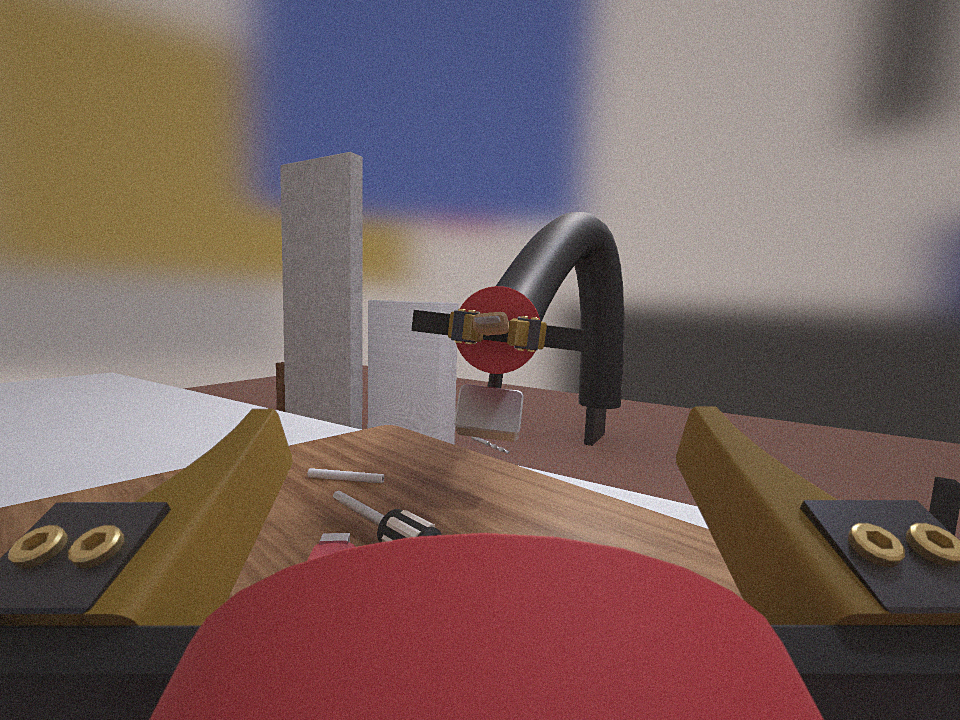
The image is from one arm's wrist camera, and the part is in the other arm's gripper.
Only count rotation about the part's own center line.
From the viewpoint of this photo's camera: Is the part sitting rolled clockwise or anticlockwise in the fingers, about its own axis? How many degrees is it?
Anticlockwise, 12°
